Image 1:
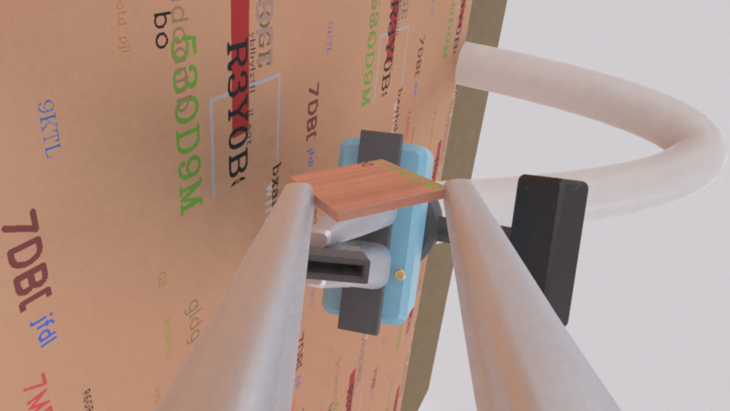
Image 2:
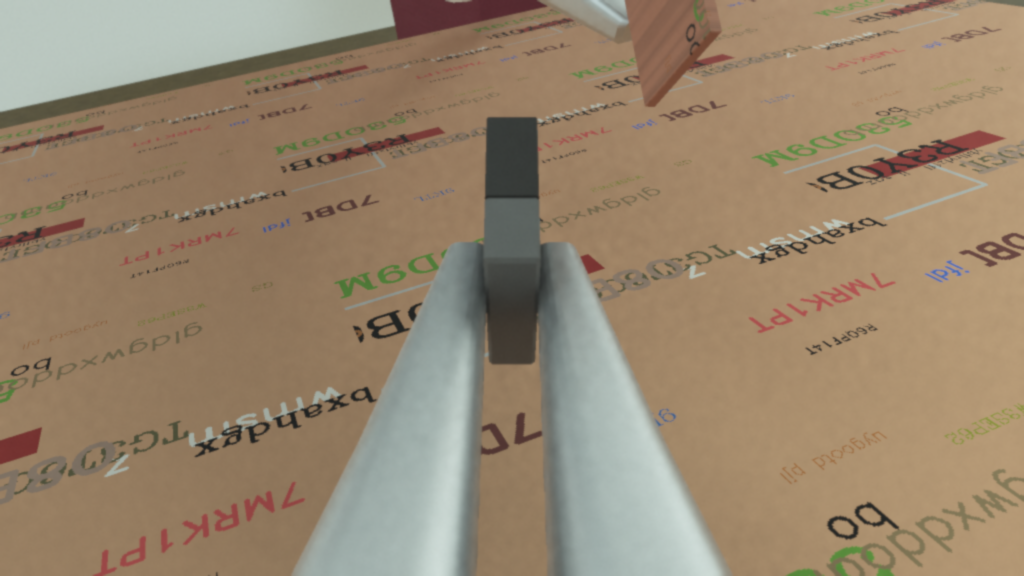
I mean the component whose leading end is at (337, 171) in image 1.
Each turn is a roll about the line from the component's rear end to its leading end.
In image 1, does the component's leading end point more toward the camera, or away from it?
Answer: Away

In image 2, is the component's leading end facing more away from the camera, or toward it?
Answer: Toward

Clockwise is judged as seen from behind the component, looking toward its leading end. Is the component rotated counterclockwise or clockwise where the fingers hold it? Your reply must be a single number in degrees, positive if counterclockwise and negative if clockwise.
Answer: 4

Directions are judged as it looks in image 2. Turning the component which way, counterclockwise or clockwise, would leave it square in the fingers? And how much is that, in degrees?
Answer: 4 degrees counterclockwise

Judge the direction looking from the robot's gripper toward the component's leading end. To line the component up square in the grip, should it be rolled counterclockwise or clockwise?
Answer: Clockwise
